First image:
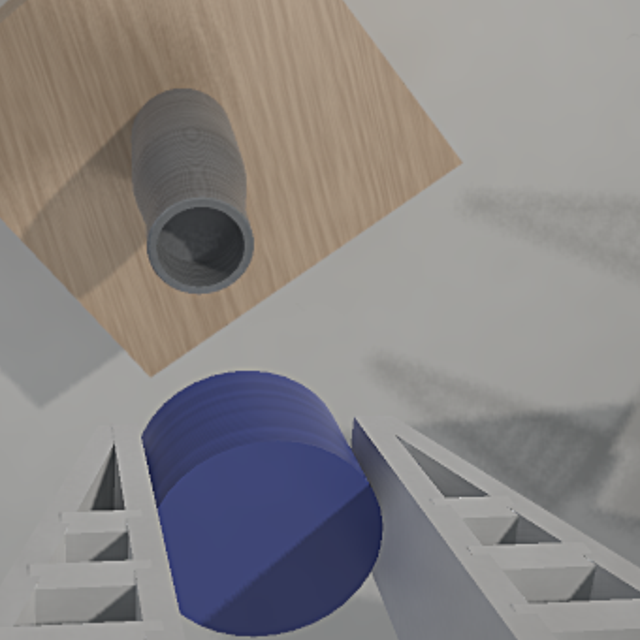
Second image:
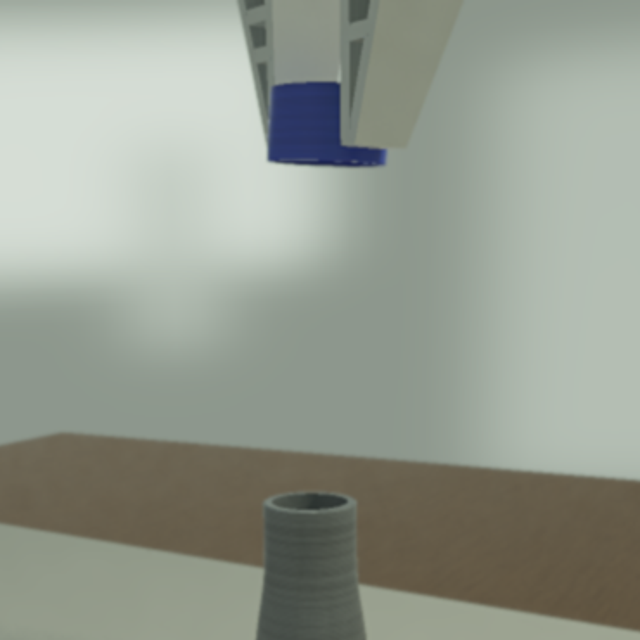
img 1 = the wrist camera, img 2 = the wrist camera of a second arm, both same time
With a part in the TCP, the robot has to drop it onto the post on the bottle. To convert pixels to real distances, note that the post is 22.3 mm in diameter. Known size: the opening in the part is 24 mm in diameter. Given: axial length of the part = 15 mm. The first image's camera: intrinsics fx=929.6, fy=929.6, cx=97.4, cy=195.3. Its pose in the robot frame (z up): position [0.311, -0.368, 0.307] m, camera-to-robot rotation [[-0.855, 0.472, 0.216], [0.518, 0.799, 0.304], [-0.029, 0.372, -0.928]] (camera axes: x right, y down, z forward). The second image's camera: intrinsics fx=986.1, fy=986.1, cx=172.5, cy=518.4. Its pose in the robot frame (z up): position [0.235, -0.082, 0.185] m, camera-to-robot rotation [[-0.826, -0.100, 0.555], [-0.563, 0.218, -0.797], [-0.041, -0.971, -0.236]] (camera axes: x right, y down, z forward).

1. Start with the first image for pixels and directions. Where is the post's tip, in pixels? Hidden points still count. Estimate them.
(200, 247)

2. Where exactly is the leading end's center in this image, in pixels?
(238, 461)

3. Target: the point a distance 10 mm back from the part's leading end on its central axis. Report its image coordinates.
(255, 511)

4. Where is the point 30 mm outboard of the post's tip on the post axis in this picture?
(212, 319)

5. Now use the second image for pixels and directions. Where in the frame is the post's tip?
(309, 501)

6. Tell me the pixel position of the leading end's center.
(325, 164)

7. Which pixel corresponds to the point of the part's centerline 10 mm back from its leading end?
(329, 116)

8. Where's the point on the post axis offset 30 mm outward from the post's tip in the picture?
(308, 375)

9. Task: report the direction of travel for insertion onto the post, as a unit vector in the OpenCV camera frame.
[0.04, 0.97, 0.24]

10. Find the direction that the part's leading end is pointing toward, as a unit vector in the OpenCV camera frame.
[-0.04, 0.96, 0.29]

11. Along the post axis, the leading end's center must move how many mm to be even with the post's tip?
77 mm

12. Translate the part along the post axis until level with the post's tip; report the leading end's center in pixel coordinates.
(327, 497)

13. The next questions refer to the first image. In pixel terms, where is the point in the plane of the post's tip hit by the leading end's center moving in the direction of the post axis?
(196, 222)

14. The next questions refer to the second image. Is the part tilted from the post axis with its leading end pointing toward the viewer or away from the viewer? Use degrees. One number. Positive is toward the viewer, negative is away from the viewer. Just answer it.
-3

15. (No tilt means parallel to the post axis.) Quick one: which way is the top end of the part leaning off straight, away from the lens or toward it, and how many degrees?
Toward the lens, 3°

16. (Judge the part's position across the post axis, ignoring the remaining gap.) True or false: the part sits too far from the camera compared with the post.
True

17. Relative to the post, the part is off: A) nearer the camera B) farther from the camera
B

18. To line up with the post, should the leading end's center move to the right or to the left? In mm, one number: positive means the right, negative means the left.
-4

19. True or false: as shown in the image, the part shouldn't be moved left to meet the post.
False

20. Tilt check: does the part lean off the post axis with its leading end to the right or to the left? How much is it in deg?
left, 5°

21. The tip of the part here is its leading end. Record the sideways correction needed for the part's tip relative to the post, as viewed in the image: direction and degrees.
Right, 5°

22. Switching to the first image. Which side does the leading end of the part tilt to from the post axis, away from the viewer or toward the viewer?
away

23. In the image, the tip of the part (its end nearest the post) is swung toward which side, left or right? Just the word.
left
